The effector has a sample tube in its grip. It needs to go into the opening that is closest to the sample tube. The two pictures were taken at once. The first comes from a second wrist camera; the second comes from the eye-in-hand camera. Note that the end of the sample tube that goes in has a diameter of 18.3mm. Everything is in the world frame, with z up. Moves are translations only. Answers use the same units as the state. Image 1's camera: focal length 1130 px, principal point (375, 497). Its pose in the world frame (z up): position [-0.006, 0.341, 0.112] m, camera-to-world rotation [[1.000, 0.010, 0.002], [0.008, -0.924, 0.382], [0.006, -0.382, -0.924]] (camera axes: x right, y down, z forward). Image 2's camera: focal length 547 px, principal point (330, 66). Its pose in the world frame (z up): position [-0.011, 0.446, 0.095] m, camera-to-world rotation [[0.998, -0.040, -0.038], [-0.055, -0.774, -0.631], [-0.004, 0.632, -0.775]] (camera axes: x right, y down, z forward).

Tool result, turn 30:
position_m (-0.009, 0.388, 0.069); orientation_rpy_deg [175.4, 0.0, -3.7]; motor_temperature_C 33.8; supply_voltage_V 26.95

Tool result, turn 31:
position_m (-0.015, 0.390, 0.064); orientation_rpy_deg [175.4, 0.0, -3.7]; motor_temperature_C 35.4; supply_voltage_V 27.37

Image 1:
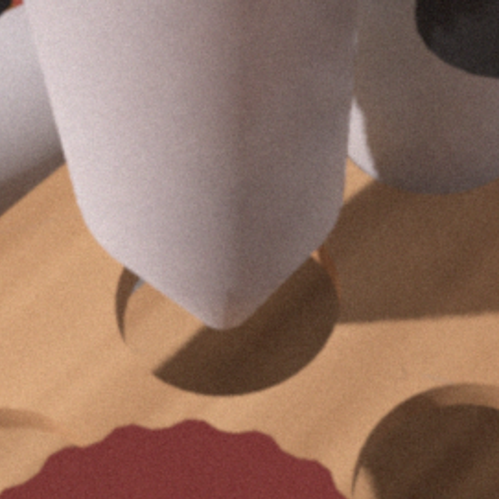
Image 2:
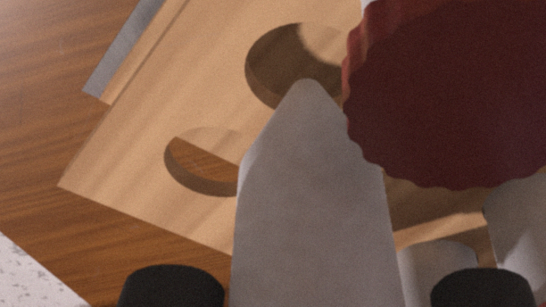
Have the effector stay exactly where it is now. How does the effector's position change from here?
(0.000, 0.000, 0.000)
